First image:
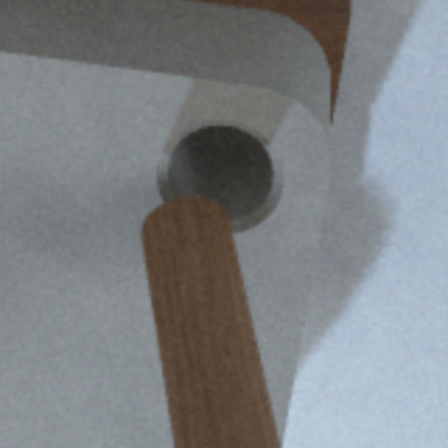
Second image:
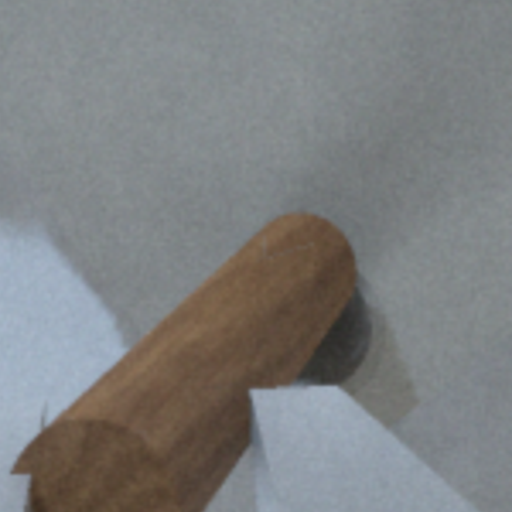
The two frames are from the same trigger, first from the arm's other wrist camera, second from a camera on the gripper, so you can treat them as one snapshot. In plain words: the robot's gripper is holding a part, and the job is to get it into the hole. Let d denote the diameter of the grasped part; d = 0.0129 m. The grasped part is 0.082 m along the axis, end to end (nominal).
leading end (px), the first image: x=185, y=231
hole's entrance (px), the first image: x=220, y=178
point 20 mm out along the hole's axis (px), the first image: x=211, y=249
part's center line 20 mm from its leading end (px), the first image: x=204, y=328
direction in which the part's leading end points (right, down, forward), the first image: [-0.14, -0.71, 0.69]
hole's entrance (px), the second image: x=309, y=332
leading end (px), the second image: x=301, y=268
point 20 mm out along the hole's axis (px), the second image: x=328, y=381
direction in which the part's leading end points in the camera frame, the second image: [0.19, 0.04, 0.98]
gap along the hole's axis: 3.3 mm
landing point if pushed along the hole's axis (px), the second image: x=298, y=262
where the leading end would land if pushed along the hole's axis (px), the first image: x=187, y=220
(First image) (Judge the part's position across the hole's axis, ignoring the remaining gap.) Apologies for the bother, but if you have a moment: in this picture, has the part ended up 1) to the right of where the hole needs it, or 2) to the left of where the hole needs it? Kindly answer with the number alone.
2
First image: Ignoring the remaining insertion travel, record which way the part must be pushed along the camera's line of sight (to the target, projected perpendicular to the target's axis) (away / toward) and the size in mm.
Toward, 7.4 mm
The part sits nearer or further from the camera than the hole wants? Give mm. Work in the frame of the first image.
Further, 7.4 mm.
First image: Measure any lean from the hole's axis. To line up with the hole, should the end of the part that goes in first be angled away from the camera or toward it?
away
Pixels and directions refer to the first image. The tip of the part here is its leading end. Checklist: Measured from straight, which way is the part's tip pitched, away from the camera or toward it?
The tip is pitched 10° toward the camera.
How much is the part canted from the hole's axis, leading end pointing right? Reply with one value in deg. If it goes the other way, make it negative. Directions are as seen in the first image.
-13
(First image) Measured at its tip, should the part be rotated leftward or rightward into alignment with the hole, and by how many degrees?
Rightward, 13°
